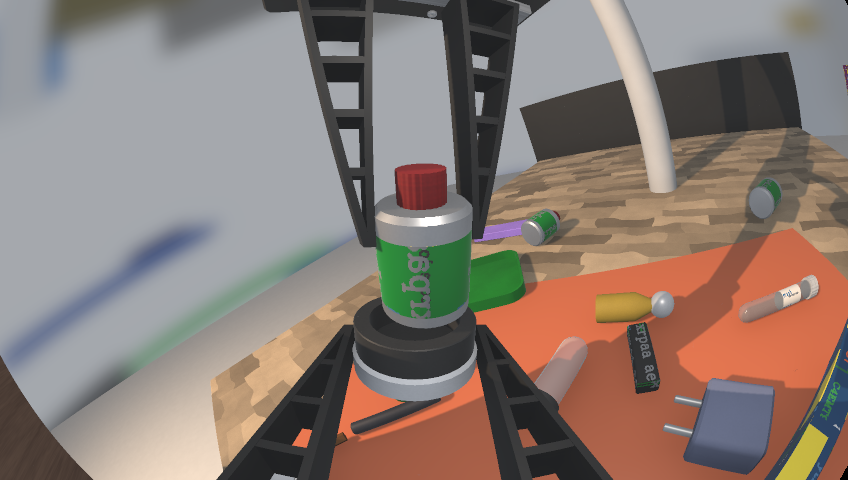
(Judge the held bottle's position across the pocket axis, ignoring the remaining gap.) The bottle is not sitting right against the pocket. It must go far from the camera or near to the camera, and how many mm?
Near to the camera, by 3.3 mm.
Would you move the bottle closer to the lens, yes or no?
Yes
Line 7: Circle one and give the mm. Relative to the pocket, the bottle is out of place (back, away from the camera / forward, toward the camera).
Back, away from the camera, 3.3 mm
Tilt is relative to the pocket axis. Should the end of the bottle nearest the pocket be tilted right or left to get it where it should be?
left
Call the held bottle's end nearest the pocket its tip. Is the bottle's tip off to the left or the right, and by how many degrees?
The right, 2°
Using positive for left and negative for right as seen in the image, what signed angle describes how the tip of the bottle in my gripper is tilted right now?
-2°
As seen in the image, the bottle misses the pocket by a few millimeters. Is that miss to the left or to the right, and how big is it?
To the right, 4.3 mm
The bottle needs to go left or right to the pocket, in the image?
Left
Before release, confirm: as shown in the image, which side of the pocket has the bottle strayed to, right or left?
Right
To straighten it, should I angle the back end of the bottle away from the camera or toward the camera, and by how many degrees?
Away from the camera, 11 degrees
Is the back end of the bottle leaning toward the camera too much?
Yes
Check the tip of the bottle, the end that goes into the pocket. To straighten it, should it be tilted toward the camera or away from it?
Toward the camera
